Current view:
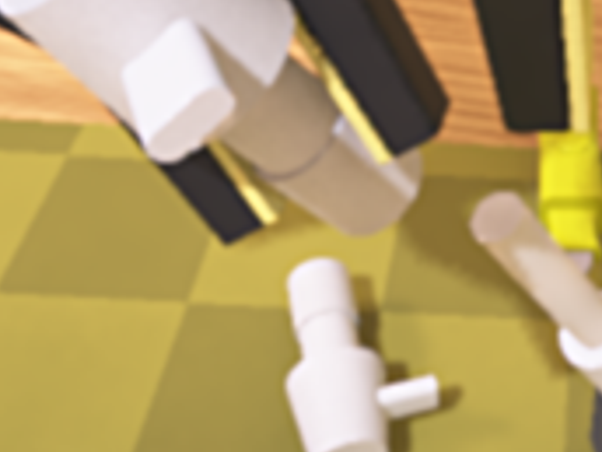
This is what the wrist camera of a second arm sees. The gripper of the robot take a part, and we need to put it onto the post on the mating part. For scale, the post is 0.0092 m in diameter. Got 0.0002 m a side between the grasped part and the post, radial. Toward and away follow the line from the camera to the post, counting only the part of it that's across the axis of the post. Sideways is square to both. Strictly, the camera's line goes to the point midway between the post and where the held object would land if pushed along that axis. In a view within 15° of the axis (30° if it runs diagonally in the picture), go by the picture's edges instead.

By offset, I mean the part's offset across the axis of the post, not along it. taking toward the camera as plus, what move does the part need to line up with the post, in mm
-8.9 mm
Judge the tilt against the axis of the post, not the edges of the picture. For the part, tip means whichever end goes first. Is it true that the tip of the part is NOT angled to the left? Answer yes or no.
yes
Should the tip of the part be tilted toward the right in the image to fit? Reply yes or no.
no
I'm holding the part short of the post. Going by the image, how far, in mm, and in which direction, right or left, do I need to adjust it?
9.2 mm, right
